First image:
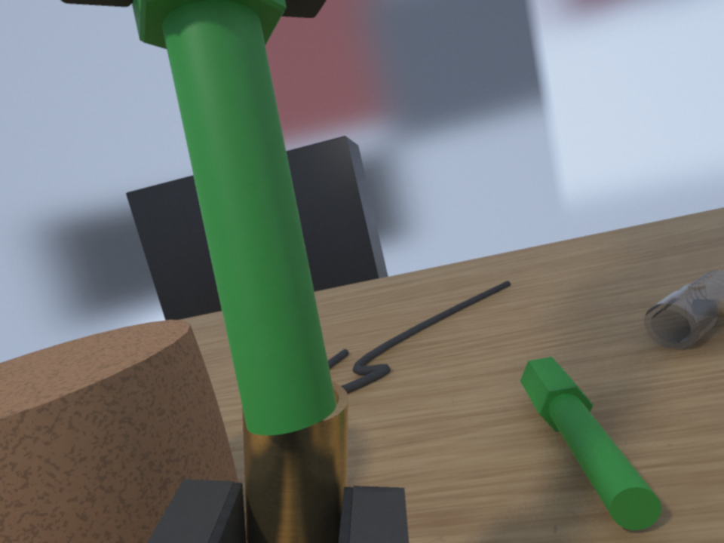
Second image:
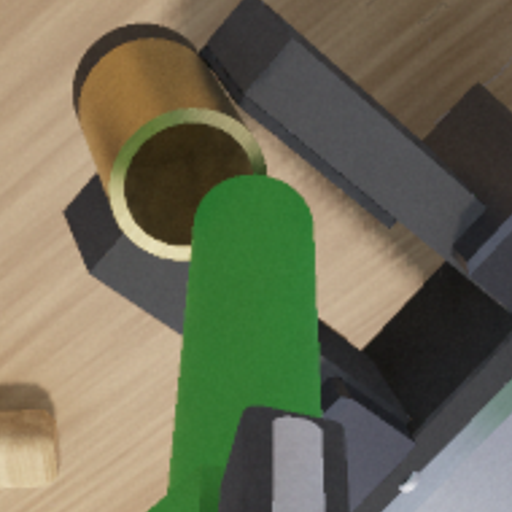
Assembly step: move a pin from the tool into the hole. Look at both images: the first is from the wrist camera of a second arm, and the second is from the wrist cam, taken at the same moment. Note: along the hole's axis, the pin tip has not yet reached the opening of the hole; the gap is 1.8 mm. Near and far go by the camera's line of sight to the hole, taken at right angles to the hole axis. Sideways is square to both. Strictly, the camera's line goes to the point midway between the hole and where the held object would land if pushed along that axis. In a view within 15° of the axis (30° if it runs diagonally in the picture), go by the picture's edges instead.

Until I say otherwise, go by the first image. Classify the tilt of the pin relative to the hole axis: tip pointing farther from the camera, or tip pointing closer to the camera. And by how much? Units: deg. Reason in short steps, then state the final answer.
If it were straight, the pin would be seen about 61° from end-on
It's seen about 71° from end-on
Its rear end leans 71 - 61 = 10° farther from the camera, so its tip points closer to the camera
=> 10° closer
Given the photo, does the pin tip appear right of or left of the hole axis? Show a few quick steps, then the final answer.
Tip at [292, 414], hole at [296, 398]
Gap along the axis ≈ 1.8 mm
Pushed straight in, it lands at [292, 425]
Its miss has a component of 4.0 px left
Scale that way ≈ 6.32 px/mm
Offset = 4.0 / 6.32 = 0.6 mm
=> Left
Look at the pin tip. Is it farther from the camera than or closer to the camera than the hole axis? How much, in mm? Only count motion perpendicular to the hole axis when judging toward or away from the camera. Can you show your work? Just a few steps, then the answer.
The first image: tip at [292, 414], hole at [296, 398]
The second image: tip at [253, 229], hole at [189, 186]
Let g be the gap along the axis, d the offset away from the first image's camera, and s the offset to the right in the first image
s ≈ -0.6 mm
In the first image it looks -2.3 mm out along the axis: 0.89 g + 0.46 d = -2.3
In the second image it looks 7.5 mm out along the axis: 0.41 g - 0.76 d - 0.51 s = 7.5
Solving: g = 1.8 mm, d = -8.5 mm
=> 8.5 mm closer
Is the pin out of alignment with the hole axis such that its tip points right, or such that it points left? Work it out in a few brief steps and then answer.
Tip at [292, 414]
50 mm back along its center line: [223, 79]
If it were straight, that would be at [288, 56]
The difference has a component of 69.9 px left
At about 7.56 px/mm, that's 69.9 / 7.56 = 9.2 mm
Its rear end leans asin(9.2 / 50) = 11° that way, so its tip points right
=> Right
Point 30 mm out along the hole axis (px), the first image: [294, 221]
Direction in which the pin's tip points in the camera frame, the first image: [0.19, 0.98, 0.06]
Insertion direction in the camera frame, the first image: [-0.02, 0.98, 0.20]
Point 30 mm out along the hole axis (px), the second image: [250, 305]
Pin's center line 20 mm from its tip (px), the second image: [251, 322]
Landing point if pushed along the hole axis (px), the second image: [250, 223]
